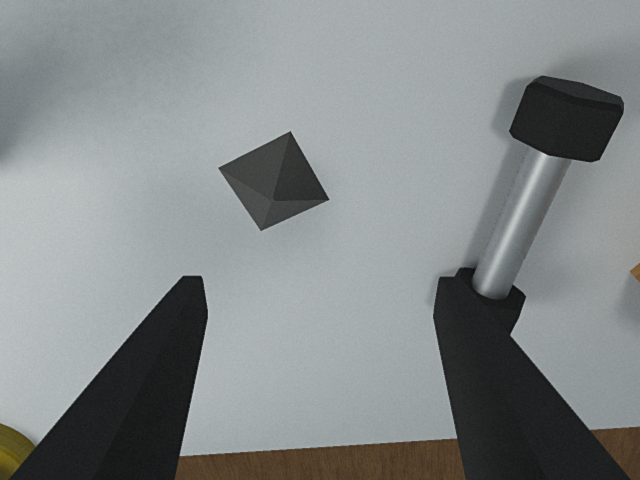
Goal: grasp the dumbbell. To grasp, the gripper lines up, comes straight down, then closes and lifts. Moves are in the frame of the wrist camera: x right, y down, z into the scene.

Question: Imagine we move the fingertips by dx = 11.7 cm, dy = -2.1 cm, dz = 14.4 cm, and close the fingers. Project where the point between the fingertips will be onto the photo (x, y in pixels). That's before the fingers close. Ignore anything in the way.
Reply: [521, 231]

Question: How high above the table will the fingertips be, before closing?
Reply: 3.3 cm

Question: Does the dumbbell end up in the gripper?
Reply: No

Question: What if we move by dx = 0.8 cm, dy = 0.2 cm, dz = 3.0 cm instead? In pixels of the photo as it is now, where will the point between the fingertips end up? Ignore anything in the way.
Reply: [342, 291]

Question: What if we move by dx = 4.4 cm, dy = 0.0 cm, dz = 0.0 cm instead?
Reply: [475, 295]

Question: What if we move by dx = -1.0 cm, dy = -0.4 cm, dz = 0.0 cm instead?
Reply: [286, 282]

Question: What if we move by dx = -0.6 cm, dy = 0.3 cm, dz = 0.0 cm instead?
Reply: [299, 305]

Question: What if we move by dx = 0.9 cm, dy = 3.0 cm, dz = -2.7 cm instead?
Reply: [358, 436]

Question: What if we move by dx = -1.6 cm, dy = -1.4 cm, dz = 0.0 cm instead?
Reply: [263, 247]

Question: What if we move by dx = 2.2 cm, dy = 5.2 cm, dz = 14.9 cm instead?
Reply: [357, 355]

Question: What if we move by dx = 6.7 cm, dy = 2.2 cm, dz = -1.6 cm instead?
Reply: [583, 389]
